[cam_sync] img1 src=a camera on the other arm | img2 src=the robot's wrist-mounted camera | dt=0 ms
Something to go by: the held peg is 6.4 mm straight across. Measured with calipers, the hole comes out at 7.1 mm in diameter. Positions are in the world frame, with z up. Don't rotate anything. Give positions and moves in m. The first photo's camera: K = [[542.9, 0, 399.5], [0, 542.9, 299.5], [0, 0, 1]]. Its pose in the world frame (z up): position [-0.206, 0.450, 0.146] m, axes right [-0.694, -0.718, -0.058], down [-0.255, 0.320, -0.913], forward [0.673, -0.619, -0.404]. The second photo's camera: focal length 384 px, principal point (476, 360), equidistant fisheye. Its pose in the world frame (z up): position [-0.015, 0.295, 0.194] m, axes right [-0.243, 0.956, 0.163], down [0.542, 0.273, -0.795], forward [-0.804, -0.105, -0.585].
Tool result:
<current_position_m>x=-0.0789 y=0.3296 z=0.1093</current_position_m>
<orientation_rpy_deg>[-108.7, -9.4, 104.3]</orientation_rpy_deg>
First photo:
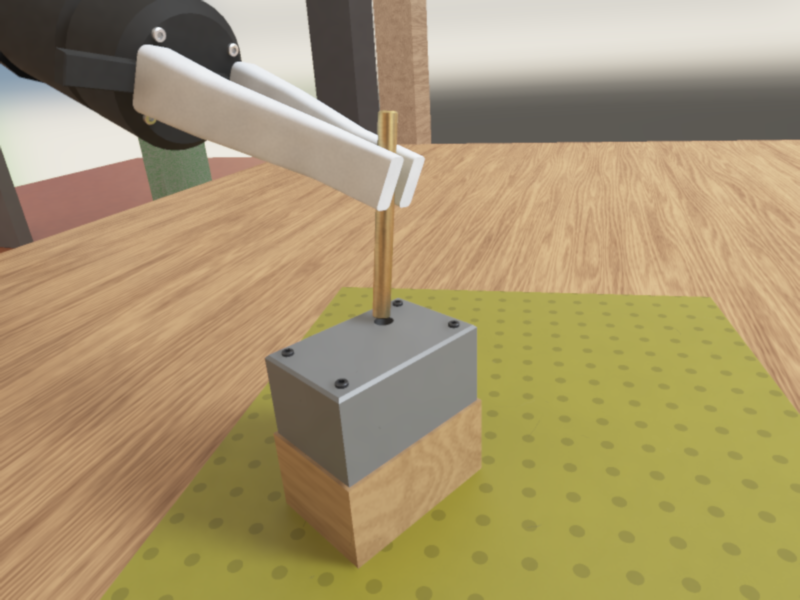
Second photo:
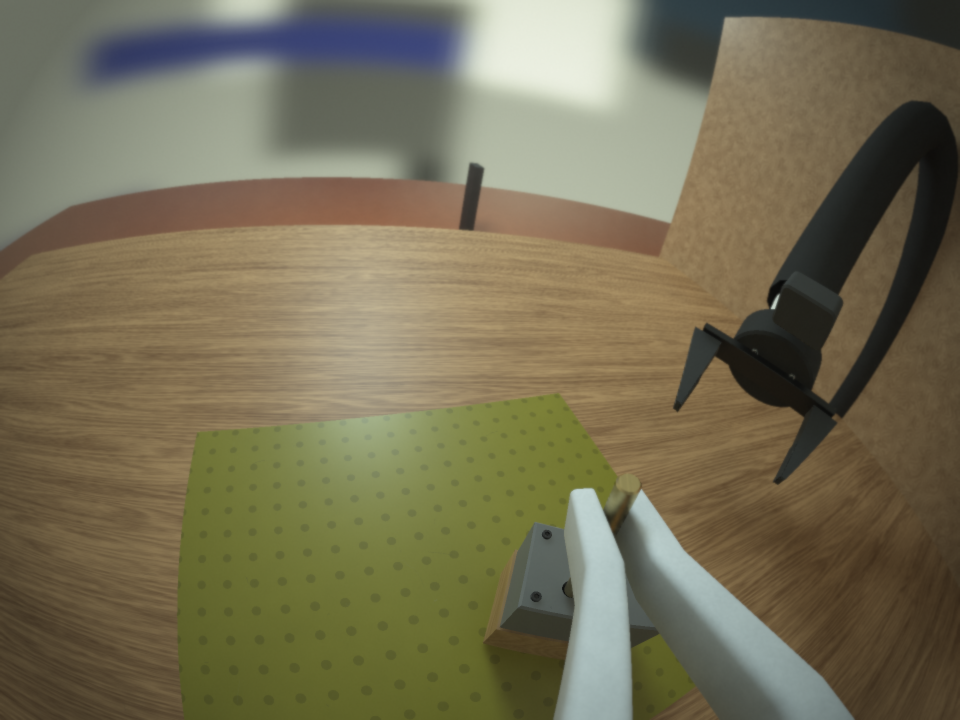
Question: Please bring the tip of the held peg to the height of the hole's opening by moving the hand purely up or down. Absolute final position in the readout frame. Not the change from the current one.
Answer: x=-0.0789 y=0.3296 z=0.1078
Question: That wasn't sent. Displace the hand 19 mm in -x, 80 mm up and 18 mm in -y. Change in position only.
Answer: x=-0.0190 y=-0.0180 z=0.0800
